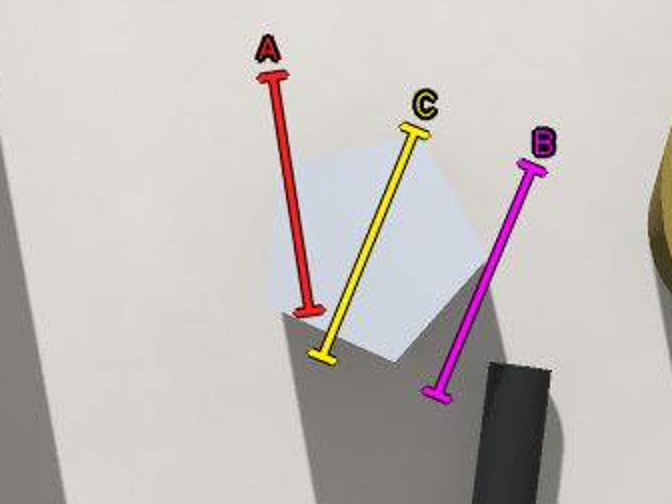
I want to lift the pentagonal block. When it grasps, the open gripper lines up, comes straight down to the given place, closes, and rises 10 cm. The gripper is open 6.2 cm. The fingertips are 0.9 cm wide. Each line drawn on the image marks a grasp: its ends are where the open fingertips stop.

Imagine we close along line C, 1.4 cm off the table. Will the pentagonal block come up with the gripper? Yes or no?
Yes
